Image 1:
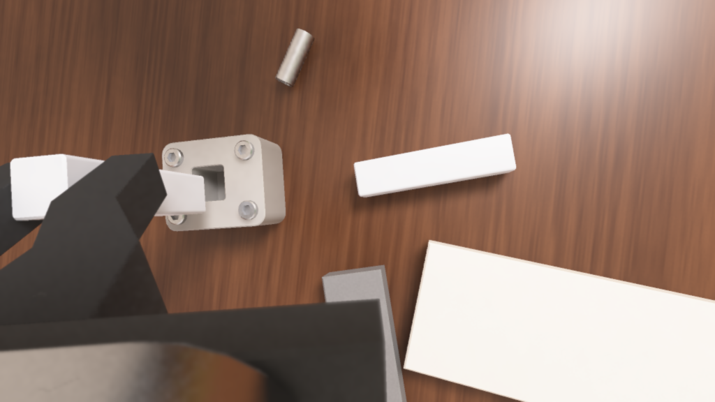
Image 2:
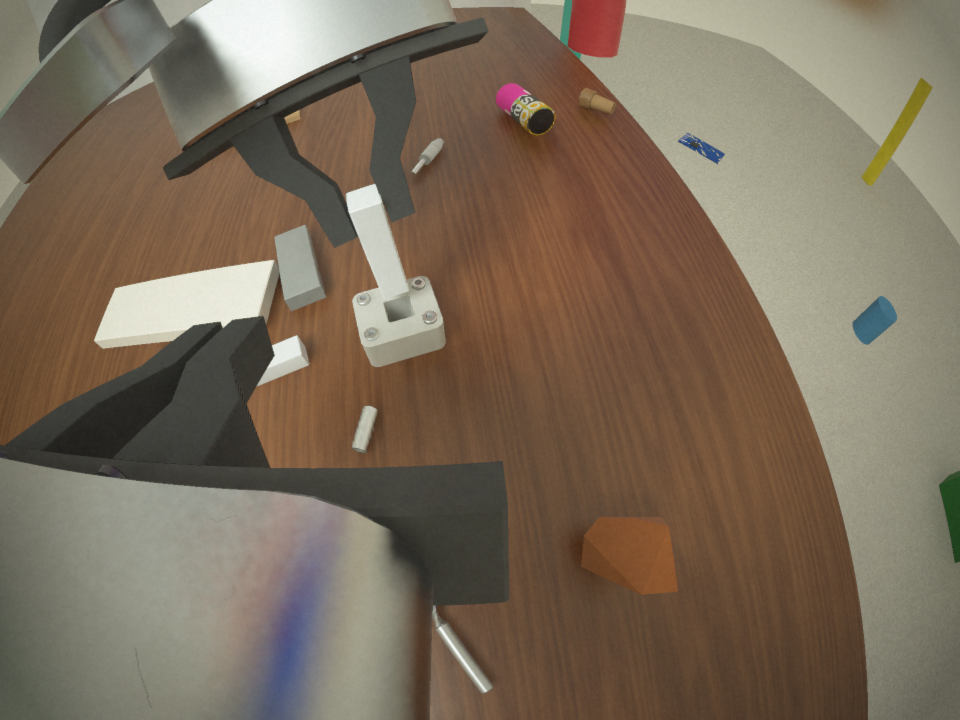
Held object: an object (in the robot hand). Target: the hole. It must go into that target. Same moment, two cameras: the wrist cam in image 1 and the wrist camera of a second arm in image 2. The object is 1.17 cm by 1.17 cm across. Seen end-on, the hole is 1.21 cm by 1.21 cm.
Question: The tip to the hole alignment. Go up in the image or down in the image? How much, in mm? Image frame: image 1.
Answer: up, 4.4 mm
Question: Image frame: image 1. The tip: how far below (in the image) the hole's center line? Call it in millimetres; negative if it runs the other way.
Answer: 4.4
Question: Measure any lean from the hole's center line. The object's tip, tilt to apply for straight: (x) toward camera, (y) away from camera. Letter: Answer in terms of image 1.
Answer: x
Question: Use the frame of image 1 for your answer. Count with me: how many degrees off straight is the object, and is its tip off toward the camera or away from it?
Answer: 4 degrees, away from the camera.
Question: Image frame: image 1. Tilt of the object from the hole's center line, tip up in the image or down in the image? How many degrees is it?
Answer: down, 1°
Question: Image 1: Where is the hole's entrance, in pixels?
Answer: (207, 183)
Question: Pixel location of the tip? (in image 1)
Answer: (187, 195)
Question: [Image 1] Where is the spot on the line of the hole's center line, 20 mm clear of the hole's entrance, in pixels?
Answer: (169, 179)
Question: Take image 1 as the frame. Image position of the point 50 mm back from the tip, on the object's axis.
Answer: (41, 187)
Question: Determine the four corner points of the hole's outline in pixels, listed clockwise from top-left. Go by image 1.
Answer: (190, 167), (223, 164), (225, 200), (193, 202)
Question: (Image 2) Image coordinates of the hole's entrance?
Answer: (398, 308)
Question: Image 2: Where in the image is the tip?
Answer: (394, 285)
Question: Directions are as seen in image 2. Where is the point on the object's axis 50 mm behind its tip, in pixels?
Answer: (363, 199)
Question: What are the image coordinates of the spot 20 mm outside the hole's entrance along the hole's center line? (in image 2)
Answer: (391, 280)
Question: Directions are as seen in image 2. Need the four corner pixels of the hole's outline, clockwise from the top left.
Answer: (383, 301), (408, 294), (415, 315), (388, 322)
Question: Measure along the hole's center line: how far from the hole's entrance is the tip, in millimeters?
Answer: 10.9 mm
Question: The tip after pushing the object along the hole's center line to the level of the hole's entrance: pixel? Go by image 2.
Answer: (397, 300)
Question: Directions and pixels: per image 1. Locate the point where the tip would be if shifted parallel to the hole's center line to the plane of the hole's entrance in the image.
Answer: (207, 196)
